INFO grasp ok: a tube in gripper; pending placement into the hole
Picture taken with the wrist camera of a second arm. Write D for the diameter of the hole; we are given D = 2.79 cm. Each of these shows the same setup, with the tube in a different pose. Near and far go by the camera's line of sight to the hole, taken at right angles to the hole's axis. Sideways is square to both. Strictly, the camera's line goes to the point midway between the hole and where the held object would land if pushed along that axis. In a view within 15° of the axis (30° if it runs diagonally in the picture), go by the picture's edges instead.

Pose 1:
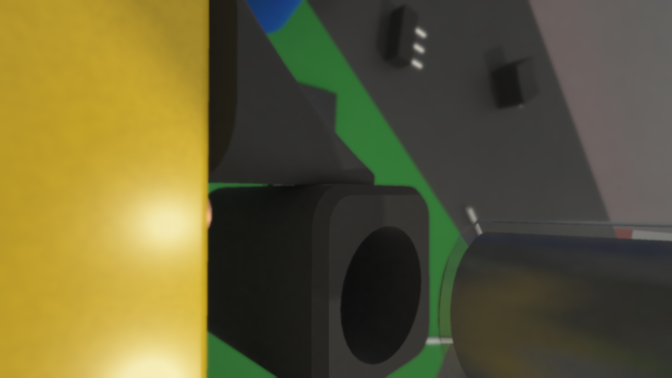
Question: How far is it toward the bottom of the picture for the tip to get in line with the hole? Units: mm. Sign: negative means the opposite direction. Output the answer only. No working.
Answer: 2.2
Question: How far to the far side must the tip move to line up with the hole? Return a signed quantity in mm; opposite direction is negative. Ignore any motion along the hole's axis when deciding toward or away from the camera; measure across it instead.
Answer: 3.9
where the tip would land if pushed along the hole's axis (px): x=377, y=279

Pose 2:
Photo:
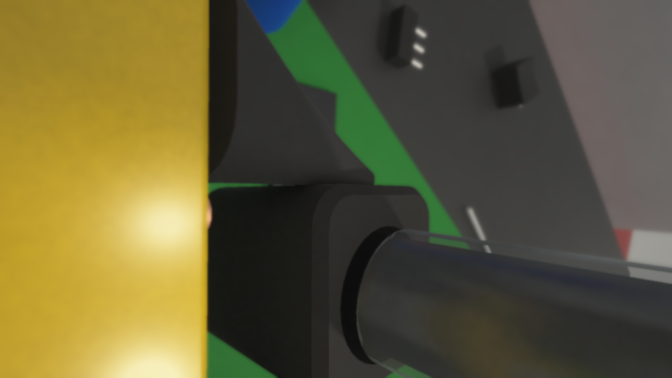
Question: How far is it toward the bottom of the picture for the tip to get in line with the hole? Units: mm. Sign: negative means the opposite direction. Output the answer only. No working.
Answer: 0.3
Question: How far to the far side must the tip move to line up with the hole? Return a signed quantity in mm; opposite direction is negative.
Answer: -0.2
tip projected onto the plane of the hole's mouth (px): x=387, y=291

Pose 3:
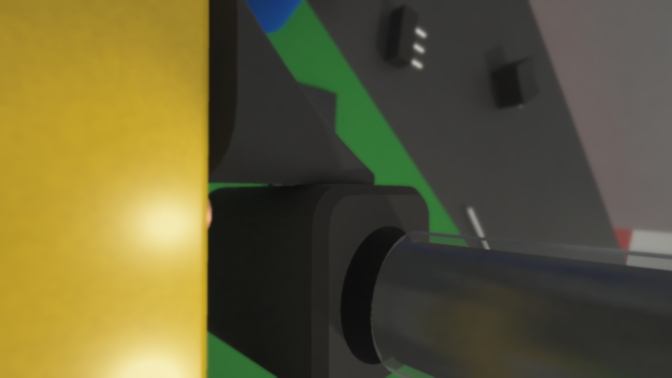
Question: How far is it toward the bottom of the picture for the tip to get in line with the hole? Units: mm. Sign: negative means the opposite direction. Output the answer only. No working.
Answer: 0.0
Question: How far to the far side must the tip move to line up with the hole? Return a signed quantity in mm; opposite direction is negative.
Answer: 0.0
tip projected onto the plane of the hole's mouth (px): x=386, y=293

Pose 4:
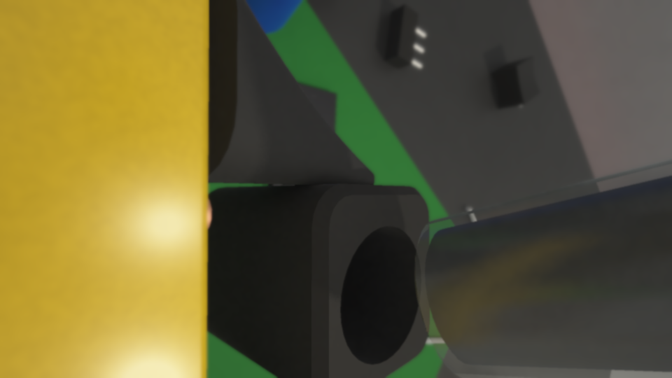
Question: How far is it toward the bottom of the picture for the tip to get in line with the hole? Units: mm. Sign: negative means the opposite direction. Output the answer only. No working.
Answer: 2.8
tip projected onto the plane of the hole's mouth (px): x=387, y=279
